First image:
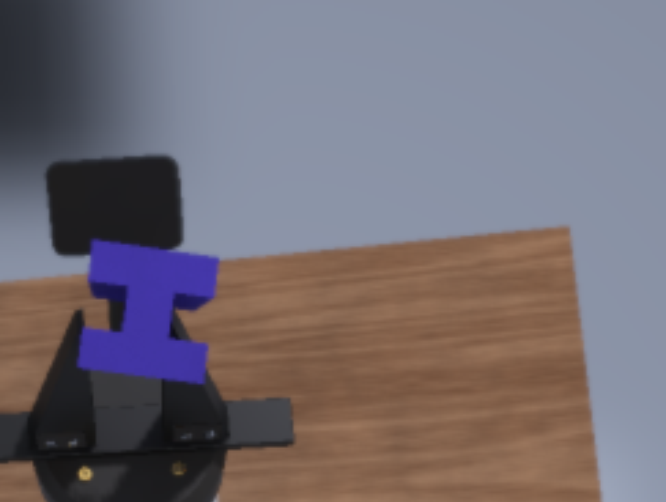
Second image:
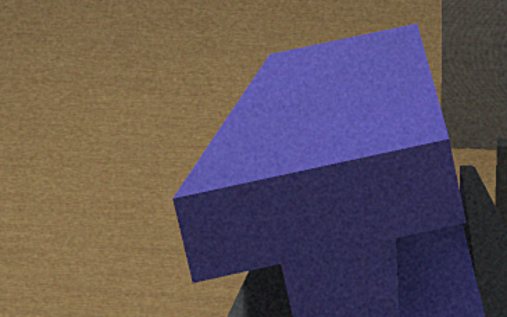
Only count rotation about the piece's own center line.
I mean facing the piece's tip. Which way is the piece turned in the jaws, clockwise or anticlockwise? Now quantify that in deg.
clockwise, 10°
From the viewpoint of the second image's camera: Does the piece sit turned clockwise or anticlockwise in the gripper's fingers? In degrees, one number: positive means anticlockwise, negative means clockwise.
+10
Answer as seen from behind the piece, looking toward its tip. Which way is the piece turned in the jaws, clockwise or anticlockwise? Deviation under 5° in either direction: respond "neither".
anticlockwise
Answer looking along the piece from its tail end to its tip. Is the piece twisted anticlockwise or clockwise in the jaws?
anticlockwise
